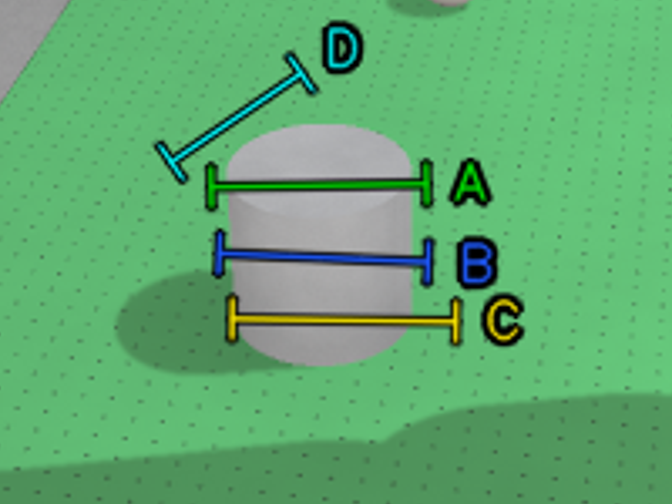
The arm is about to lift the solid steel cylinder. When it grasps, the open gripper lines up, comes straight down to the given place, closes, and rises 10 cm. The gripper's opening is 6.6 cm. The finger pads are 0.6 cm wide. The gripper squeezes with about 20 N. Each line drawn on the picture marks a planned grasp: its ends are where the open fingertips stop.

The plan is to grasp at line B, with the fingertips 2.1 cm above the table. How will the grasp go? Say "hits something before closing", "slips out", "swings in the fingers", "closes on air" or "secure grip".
secure grip
